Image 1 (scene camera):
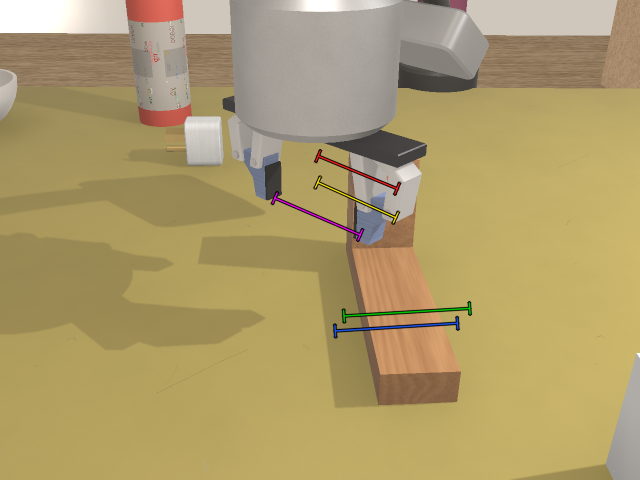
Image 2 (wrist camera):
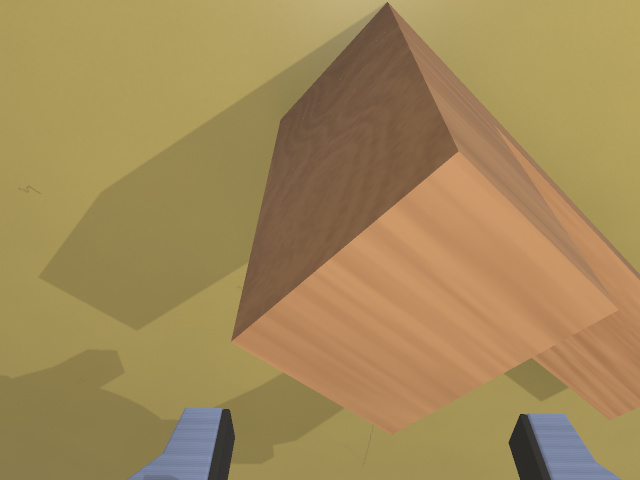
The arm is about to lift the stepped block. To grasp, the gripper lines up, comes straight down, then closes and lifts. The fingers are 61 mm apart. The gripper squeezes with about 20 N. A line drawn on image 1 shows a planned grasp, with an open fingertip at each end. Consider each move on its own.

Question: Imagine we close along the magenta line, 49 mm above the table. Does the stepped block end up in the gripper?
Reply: No.

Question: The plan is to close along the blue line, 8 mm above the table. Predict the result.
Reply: It's held firmly, and lifts cleanly.

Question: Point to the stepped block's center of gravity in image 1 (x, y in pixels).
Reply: (388, 256)
